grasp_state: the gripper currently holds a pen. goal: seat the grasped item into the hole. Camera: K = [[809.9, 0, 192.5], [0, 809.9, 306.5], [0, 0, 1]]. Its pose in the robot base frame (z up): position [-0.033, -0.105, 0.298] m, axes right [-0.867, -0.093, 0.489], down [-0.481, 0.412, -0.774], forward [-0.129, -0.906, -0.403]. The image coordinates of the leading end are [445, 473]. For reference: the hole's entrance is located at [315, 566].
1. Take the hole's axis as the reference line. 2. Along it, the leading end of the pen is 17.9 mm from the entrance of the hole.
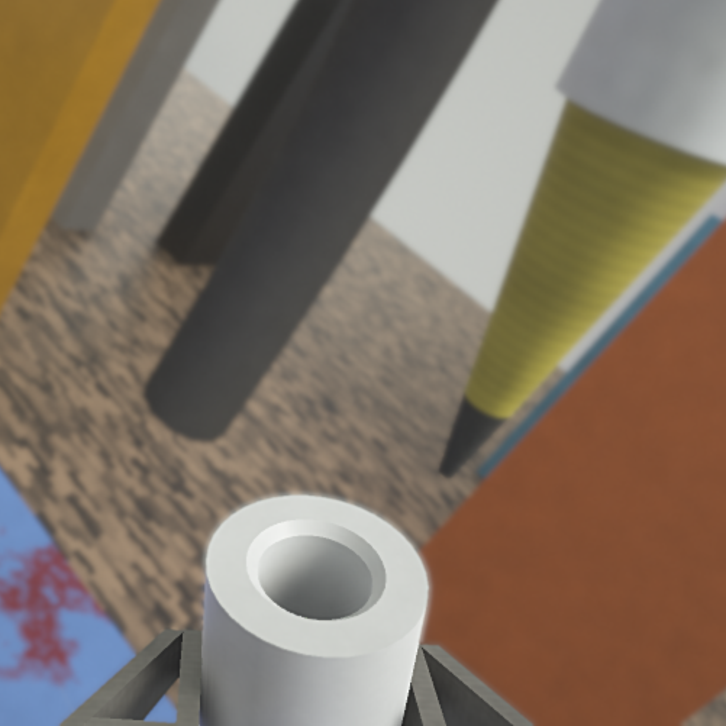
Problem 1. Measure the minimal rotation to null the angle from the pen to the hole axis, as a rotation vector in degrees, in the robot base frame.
[2, 15, -1]

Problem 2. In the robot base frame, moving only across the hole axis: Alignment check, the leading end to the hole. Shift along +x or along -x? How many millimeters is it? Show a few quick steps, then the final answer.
Move right ≈ -6.6 mm, along [-0.87, 0.20, 0.45]
Move to the far side ≈ 10.6 mm, along [-0.16, -0.98, 0.12]
x: -6.6 × -0.87 + 10.6 × -0.16 = 4.0 mm
=> 4.0 mm +x

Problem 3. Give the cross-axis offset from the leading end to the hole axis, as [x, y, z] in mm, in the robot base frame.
[4.0, -11.7, -1.7]

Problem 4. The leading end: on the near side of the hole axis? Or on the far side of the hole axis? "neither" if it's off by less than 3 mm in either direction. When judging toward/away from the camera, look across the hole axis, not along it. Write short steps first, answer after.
Leading end at [445, 473], hole at [315, 566]
Gap along the axis ≈ 17.9 mm
Pushed straight in, it lands at [396, 713]
Its miss has a component of 122.3 px to the near side
Scale that way ≈ 11.58 px/mm
Offset = 122.3 / 11.58 = 10.6 mm
=> Near side

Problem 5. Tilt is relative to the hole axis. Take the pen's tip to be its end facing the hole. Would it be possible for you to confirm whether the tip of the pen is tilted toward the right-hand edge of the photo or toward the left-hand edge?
It is tilted toward the left-hand edge.

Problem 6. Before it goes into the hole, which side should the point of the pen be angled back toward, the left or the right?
It should be angled back toward the right.

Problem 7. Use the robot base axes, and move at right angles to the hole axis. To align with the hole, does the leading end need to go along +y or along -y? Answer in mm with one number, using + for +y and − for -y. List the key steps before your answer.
Move right ≈ -6.6 mm, along [-0.87, 0.20, 0.45]
Move to the far side ≈ 10.6 mm, along [-0.16, -0.98, 0.12]
y: -6.6 × 0.2 + 10.6 × -0.98 = -11.7 mm
=> -11.7
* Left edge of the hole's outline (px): [259, 553]
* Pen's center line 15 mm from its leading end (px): [603, 207]
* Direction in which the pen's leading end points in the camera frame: [-0.29, 0.83, 0.48]
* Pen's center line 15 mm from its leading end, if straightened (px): [504, 185]
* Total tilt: 16 degrees
